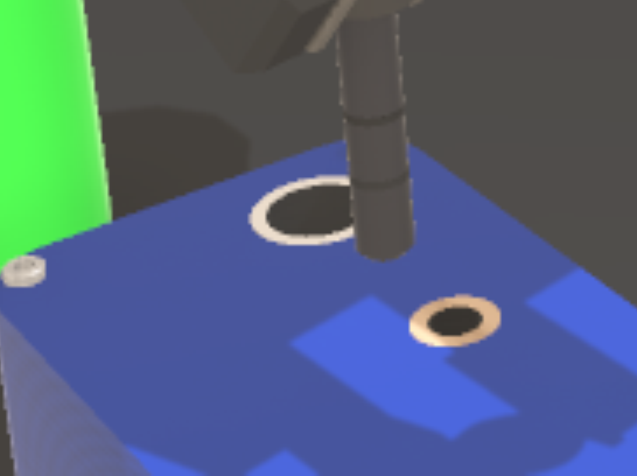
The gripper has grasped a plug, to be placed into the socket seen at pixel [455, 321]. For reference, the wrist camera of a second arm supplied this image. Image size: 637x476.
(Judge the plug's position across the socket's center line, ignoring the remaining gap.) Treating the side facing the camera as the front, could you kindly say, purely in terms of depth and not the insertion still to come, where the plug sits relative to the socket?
In front of it
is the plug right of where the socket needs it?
no
